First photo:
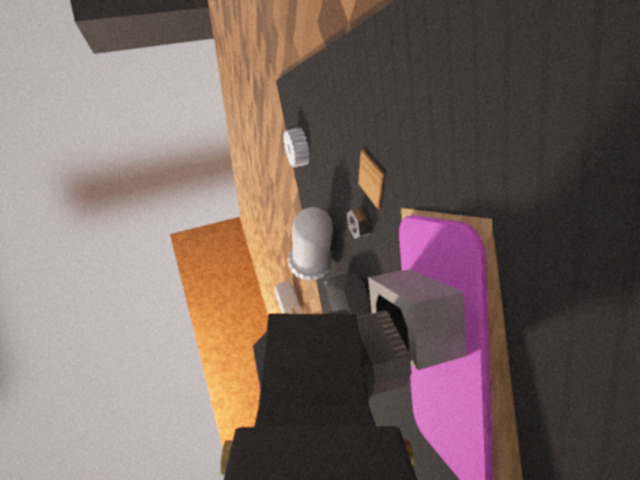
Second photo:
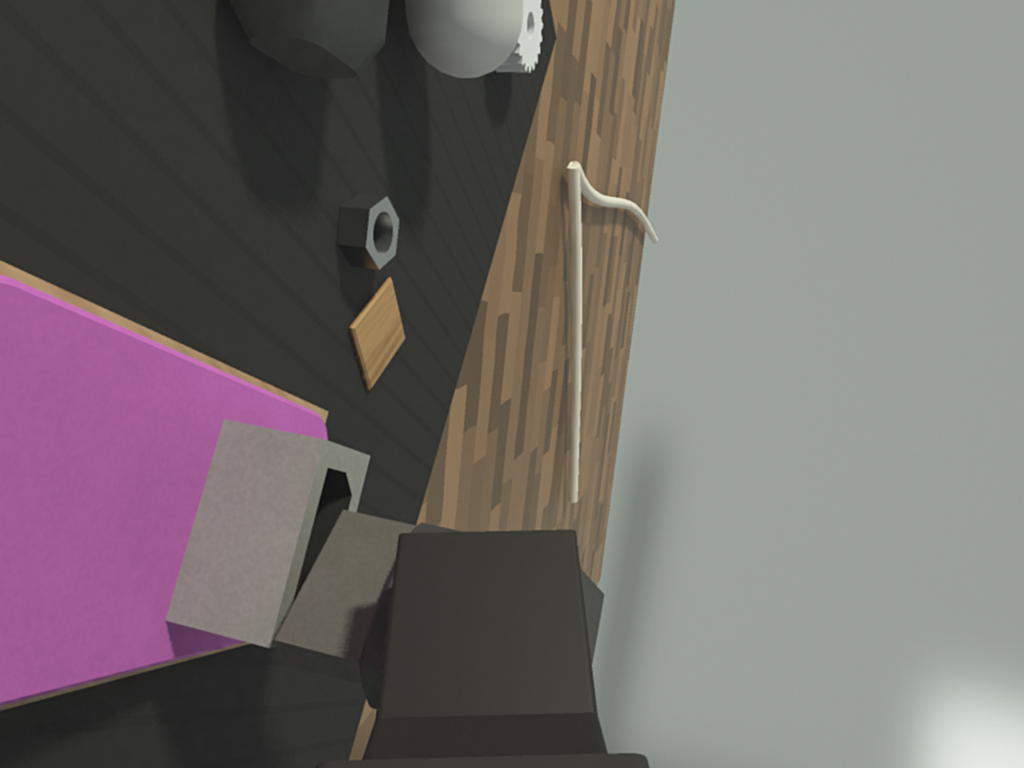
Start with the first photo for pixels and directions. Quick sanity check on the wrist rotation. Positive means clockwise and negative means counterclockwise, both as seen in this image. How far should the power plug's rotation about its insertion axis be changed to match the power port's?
-34°

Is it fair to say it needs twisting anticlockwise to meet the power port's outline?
Yes

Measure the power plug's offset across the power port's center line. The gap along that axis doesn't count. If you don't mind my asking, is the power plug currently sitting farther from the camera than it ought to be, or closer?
closer

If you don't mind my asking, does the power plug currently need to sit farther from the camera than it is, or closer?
farther

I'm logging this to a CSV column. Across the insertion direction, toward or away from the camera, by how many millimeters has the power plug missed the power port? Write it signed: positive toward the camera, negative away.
4.0

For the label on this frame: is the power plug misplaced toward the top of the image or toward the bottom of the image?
Bottom

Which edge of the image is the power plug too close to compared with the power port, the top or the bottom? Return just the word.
bottom
